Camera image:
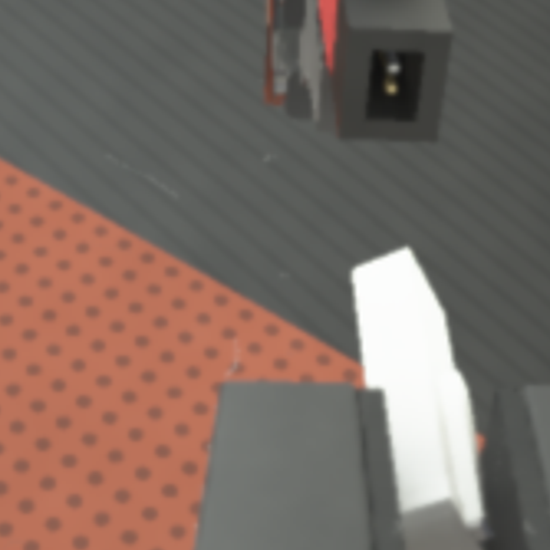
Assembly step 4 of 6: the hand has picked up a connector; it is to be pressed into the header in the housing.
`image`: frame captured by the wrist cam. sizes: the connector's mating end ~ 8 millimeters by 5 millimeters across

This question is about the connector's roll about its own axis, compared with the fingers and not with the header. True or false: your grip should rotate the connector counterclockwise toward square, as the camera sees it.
False
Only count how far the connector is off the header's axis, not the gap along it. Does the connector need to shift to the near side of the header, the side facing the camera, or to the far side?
near
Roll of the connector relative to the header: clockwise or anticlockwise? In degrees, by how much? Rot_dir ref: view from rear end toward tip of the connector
anticlockwise, 29°
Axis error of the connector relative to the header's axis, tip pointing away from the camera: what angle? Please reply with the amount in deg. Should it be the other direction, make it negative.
0
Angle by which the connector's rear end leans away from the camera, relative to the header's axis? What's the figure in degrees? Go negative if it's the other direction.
0
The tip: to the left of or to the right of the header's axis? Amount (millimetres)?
left, 3.1 mm
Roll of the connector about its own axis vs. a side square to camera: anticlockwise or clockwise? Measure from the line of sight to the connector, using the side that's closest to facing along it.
anticlockwise
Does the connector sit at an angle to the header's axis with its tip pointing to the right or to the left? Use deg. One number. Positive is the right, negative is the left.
0
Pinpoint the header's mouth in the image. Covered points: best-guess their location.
(394,86)
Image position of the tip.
(398,289)
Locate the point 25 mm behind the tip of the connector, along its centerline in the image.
(432,513)
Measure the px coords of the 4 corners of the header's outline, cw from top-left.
(371,49), (425,52), (416,121), (364,119)
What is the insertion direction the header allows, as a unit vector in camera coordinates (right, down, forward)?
[0.00, -0.71, 0.70]
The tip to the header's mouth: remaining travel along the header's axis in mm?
29.4 mm
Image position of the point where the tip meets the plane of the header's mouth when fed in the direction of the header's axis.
(367,104)
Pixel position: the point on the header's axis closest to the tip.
(431,269)
